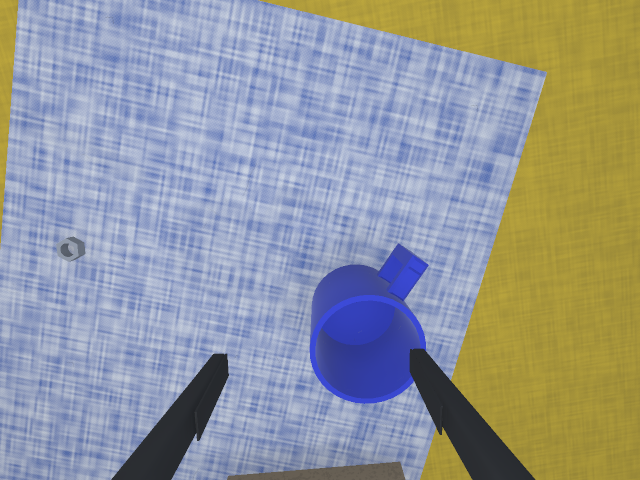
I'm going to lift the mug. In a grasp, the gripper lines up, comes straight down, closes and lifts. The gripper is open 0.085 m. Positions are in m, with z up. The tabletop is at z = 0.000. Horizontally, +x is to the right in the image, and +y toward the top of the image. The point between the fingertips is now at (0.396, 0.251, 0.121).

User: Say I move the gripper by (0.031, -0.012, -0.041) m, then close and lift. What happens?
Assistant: The fingers miss it, and close on air.
